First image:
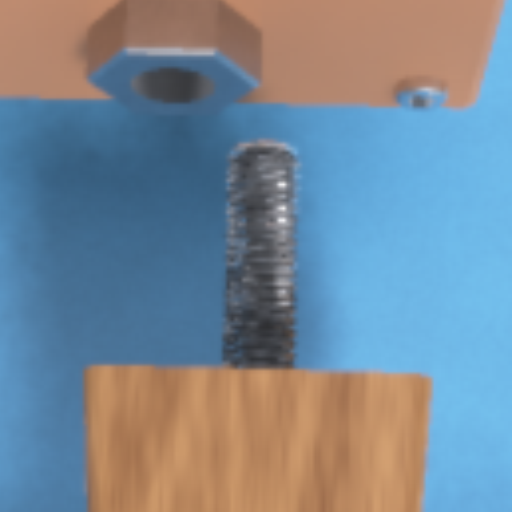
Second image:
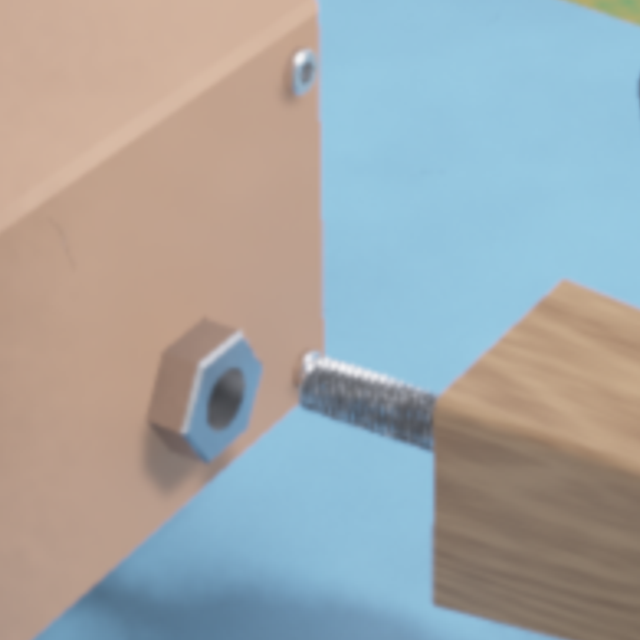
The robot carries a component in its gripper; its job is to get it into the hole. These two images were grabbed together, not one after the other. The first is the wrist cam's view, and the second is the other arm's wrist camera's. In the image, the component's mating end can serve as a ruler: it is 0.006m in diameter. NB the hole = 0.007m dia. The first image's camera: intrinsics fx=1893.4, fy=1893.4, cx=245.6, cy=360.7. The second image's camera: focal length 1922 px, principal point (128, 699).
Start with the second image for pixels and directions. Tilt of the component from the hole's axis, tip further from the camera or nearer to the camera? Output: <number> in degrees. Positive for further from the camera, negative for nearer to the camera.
1
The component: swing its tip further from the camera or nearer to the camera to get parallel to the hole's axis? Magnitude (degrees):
1° nearer
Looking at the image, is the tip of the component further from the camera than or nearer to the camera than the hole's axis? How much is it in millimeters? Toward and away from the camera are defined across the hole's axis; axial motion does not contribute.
6 mm further
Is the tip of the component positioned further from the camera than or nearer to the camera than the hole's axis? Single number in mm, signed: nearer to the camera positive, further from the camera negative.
-6
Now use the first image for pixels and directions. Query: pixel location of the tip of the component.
(263, 154)
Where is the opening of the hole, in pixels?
(173, 85)
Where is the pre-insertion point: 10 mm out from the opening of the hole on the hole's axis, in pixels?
(168, 199)
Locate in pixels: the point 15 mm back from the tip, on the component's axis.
(259, 328)
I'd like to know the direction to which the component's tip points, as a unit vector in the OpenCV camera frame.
[0.03, -0.95, 0.30]
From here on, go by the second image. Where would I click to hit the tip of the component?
(312, 383)
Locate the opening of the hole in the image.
(226, 399)
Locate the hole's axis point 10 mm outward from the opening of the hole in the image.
(306, 428)
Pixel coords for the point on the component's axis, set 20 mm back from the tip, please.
(480, 438)
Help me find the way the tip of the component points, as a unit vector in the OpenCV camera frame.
[-0.78, -0.36, 0.51]
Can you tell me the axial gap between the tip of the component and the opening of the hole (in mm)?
6
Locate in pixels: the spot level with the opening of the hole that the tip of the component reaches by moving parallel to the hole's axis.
(268, 367)
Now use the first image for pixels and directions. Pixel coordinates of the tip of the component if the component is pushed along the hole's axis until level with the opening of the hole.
(265, 90)
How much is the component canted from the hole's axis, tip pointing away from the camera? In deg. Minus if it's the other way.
1
